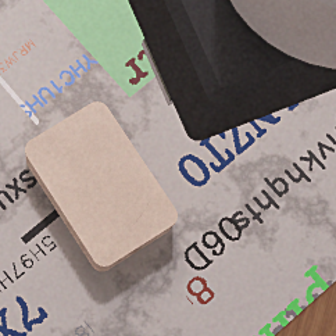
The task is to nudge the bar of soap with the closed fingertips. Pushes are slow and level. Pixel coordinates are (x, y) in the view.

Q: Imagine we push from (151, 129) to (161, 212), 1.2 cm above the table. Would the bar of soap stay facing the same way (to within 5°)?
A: No.
